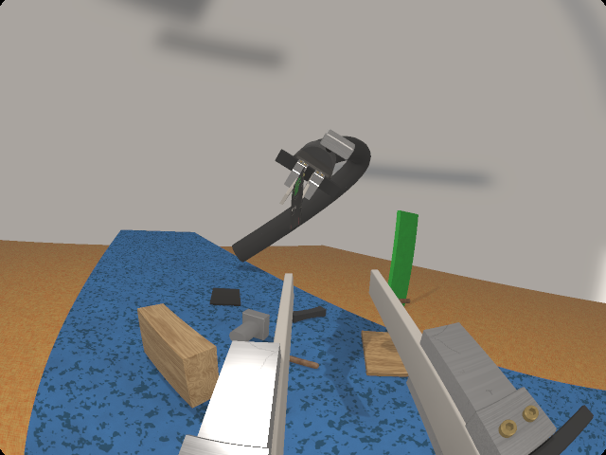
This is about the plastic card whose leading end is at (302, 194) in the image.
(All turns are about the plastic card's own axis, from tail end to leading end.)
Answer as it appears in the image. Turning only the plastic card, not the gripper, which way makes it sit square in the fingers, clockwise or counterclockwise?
clockwise
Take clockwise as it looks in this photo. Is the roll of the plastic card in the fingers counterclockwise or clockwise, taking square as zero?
counterclockwise
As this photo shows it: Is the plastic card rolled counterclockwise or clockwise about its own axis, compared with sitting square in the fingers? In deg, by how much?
counterclockwise, 27°
